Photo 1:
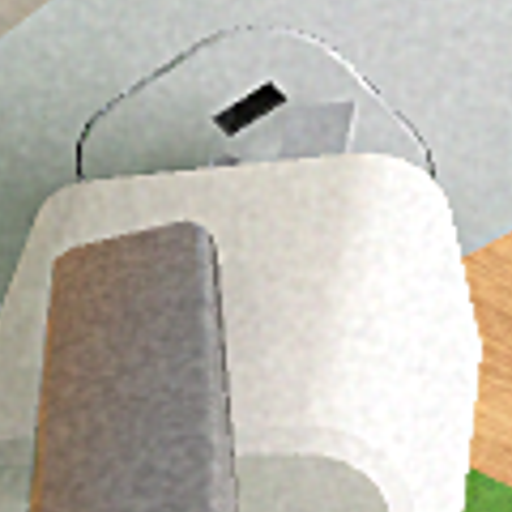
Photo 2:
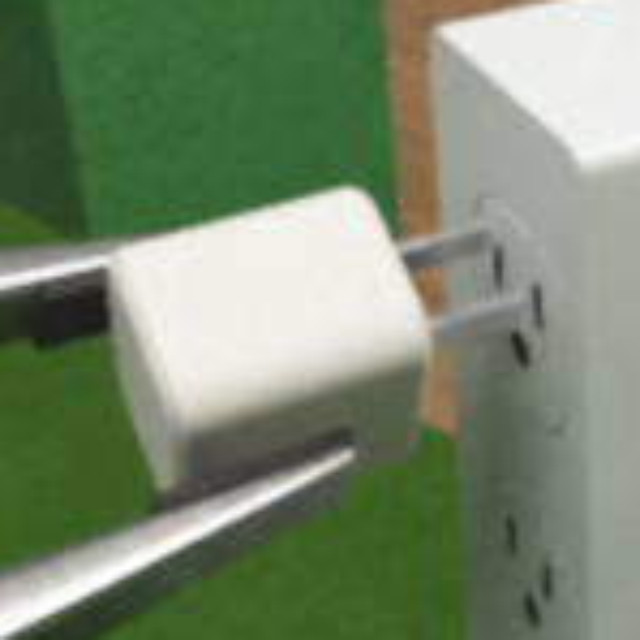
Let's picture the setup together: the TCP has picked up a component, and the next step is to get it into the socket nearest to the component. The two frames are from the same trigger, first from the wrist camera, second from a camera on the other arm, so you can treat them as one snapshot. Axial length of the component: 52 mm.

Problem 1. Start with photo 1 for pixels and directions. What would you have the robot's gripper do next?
Tilt the component's rear end 3° right, pivoting on its tip. Turn it 27° counterclockwise, as seen from its rear end. Move the component 3.3 mm left and 4.0 mm away from the camera. Then push it straight in.
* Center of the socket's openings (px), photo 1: [252, 174]
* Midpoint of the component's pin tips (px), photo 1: [288, 166]
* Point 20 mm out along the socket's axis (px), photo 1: [226, 309]
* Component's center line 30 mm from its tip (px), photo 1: [234, 380]
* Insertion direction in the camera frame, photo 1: [0.19, -0.69, 0.70]
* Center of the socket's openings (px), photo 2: [519, 315]
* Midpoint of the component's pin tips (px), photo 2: [500, 290]
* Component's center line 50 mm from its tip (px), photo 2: [155, 395]
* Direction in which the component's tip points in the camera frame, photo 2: [0.87, -0.27, 0.42]
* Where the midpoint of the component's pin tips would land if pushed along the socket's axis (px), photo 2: [517, 285]
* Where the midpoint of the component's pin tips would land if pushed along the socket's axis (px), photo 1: [290, 149]
